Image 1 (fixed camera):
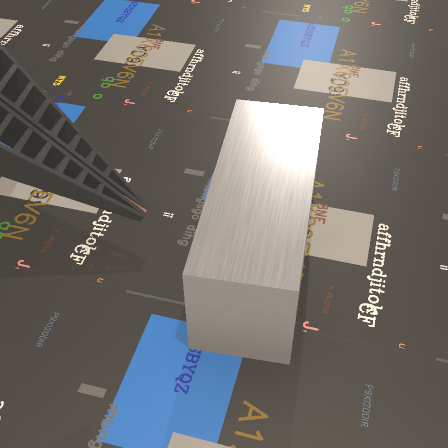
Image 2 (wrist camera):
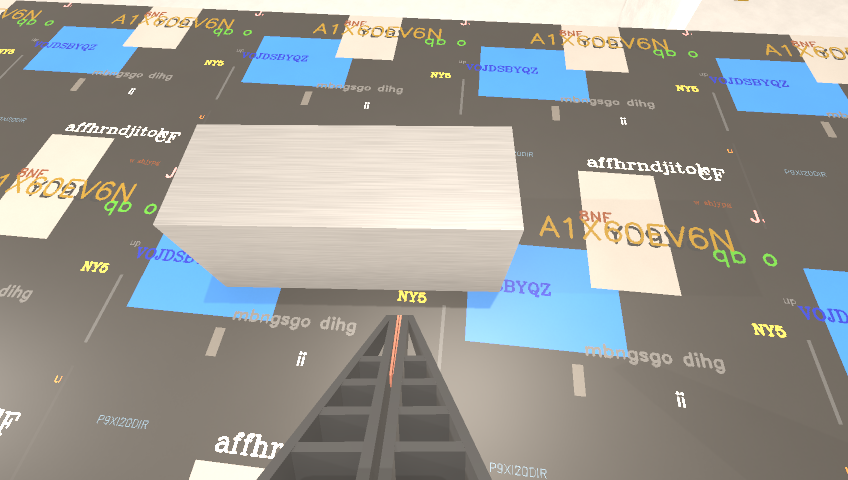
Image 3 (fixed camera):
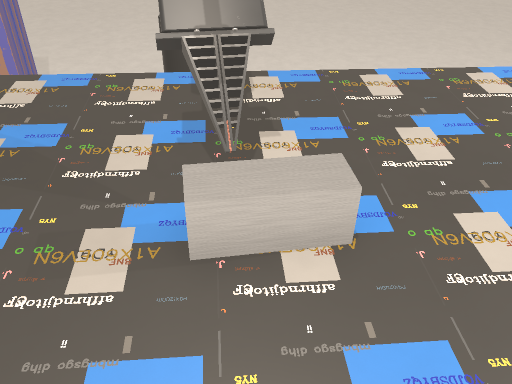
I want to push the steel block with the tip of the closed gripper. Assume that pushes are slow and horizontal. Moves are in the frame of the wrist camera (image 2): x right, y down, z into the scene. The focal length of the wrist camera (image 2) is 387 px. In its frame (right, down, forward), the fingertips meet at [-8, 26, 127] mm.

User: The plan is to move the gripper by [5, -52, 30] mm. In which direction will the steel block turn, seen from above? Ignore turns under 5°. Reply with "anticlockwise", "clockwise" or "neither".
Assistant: anticlockwise

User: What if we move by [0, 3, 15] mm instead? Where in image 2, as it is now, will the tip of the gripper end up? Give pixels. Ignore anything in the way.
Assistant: [402, 319]

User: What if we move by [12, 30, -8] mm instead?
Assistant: [439, 425]

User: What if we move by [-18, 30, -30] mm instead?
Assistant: [319, 463]
